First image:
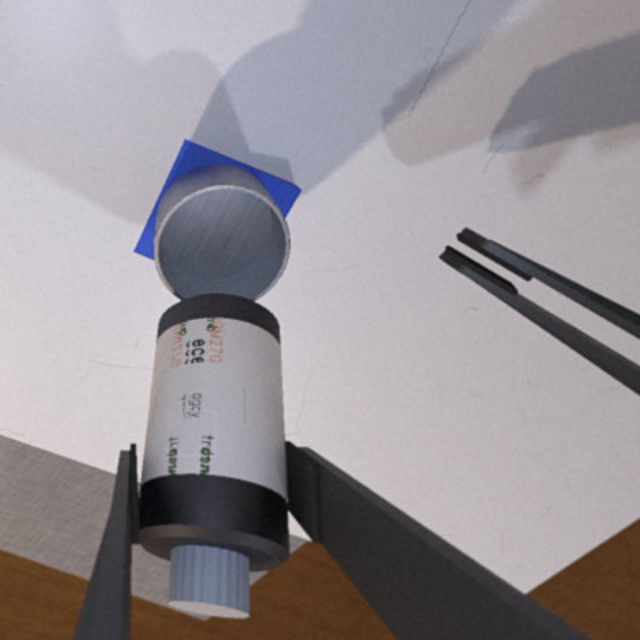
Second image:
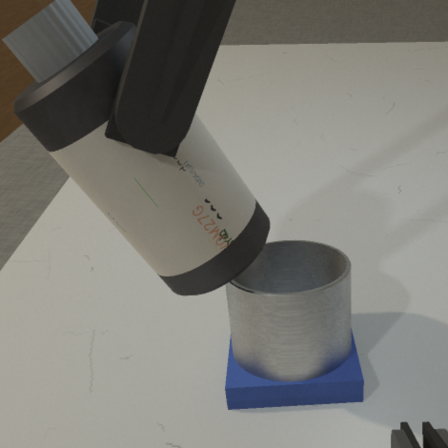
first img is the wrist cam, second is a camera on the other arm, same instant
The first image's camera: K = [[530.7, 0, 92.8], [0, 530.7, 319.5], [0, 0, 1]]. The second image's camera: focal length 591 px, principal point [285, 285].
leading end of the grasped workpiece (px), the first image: [217, 325]
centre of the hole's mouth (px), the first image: [220, 251]
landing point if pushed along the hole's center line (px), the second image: [224, 280]
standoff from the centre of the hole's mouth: 8.6 mm
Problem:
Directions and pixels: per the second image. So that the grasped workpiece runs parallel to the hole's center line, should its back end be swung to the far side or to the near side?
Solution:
far side
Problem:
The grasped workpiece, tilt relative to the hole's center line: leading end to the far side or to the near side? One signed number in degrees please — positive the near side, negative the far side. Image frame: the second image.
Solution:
-7
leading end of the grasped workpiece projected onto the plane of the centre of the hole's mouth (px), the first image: [215, 314]
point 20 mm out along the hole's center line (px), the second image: [284, 208]
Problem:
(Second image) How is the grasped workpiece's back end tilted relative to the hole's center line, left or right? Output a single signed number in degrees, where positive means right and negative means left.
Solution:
-28
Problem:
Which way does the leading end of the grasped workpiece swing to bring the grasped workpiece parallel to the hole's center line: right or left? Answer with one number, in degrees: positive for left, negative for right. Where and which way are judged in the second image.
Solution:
28
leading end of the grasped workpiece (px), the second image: [222, 255]
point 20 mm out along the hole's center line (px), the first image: [226, 274]
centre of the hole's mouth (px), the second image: [287, 264]
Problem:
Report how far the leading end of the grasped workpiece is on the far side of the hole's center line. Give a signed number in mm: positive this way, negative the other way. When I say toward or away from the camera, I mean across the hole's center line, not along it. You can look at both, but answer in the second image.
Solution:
-7.6
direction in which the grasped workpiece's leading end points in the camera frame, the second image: [0.50, 0.68, 0.53]
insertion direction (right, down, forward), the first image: [0.13, -0.44, 0.89]
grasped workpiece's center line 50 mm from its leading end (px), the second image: [118, 123]
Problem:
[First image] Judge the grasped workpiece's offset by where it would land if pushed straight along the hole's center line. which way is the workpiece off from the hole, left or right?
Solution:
left
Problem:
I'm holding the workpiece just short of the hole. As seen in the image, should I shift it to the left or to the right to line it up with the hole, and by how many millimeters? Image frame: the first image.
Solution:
To the right, 5.5 mm
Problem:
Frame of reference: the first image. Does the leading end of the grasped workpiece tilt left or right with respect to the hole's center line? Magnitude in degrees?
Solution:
right, 10°
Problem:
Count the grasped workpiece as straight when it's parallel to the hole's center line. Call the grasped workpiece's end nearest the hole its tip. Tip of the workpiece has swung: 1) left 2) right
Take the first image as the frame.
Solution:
2
